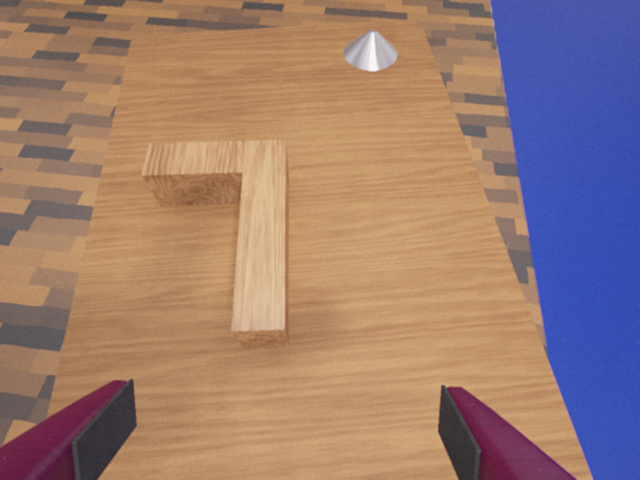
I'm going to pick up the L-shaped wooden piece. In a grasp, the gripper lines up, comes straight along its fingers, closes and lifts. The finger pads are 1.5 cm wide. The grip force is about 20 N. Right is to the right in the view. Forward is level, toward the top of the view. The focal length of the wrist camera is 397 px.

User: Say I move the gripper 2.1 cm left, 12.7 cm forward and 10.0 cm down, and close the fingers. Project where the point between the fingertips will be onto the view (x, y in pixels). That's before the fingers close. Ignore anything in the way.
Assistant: (274, 221)

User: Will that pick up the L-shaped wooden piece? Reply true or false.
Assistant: true
